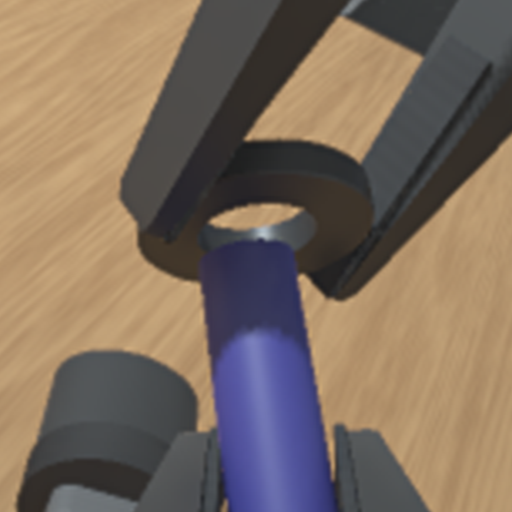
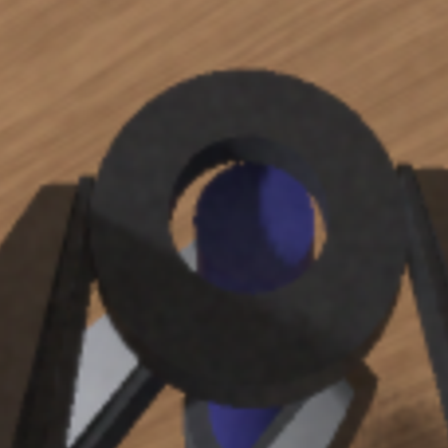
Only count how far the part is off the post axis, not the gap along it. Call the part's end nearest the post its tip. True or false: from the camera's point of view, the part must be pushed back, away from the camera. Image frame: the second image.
True
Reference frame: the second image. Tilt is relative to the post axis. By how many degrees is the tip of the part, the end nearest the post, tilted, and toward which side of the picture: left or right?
3° to the left
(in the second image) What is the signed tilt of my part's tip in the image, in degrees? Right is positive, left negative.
-3°
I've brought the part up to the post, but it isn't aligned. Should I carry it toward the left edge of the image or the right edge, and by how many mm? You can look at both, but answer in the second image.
The right edge, 0.6 mm
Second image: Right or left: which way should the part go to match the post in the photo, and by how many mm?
Right, 0.6 mm
